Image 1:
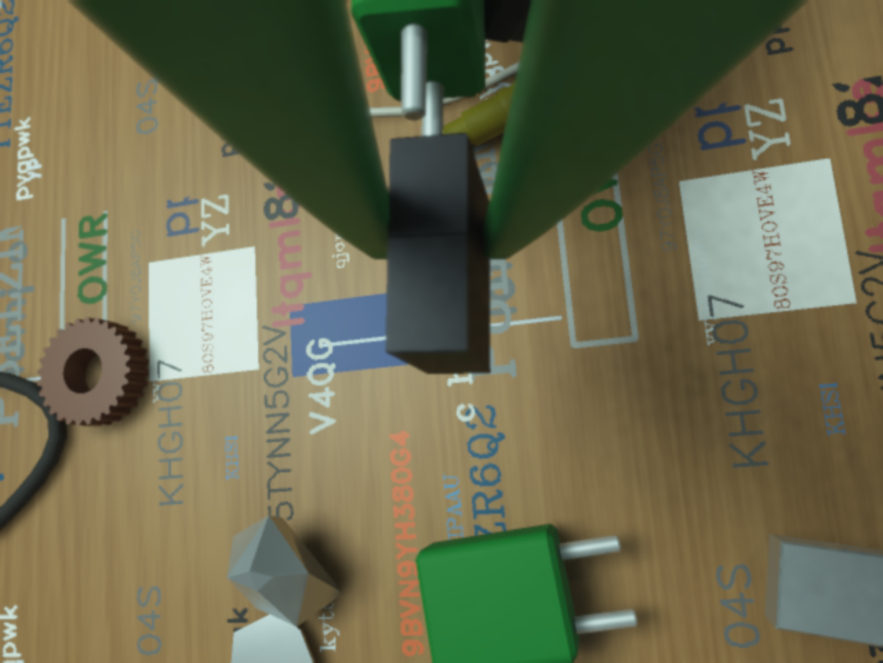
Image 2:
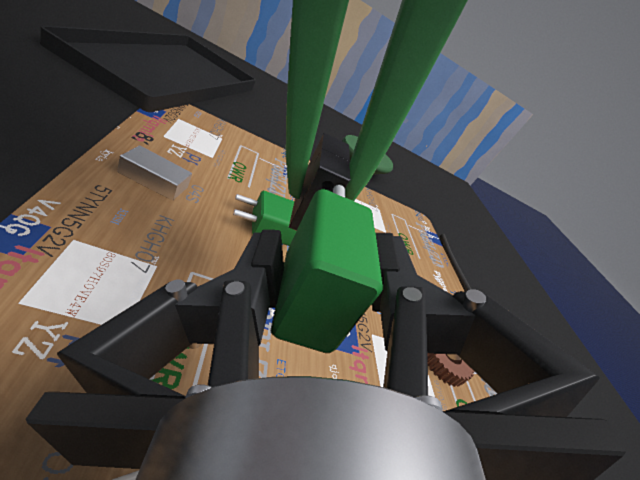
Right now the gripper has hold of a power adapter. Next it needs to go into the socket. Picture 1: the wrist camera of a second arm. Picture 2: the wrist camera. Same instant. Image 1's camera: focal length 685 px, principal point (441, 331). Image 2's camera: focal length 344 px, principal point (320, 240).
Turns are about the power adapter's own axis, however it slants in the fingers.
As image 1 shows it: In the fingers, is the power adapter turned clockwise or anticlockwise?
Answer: anticlockwise

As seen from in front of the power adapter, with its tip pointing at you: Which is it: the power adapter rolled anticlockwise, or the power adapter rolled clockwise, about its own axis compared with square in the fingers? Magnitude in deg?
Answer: 24° anticlockwise

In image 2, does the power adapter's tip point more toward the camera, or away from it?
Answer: away
